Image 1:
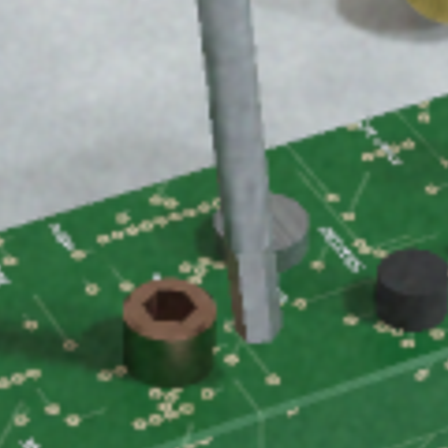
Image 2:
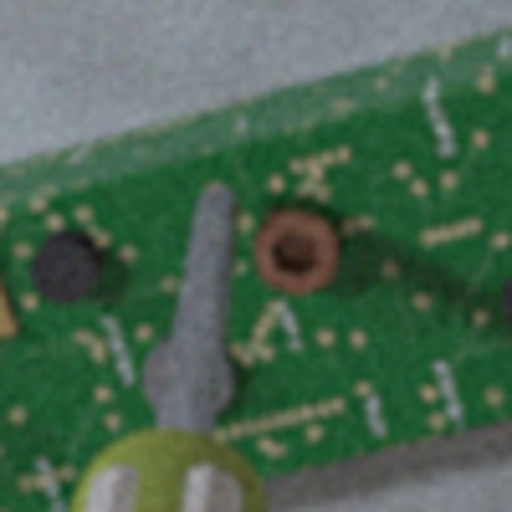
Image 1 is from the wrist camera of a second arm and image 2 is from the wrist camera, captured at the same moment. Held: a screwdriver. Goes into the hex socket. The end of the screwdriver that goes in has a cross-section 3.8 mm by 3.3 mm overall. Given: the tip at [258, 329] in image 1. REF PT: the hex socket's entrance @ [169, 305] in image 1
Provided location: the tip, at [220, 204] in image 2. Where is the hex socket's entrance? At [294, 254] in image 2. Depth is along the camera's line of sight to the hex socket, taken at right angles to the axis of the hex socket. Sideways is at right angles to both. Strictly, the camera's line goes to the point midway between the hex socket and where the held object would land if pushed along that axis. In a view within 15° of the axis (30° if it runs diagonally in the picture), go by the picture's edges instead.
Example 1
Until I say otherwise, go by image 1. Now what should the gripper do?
Tilt the screwdriver's rear end 6° to the right and 4° away from the viewer, pivoting on its tip. Twist it 5° clockwise, as seen from its rear end. Shift the screwdriver 7.1 mm to the left and 3.0 mm away from the viewer. Then push it straight in.
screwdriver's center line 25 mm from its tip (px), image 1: [232, 86]
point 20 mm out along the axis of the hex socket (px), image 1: [171, 102]
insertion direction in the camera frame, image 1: [0.01, 0.74, 0.67]
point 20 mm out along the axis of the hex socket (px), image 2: [262, 331]
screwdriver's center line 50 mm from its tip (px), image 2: [193, 378]
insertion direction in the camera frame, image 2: [0.12, -0.25, 0.96]
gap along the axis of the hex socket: 0.3 mm
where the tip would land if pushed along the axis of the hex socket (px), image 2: [220, 203]
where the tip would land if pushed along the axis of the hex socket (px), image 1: [258, 333]
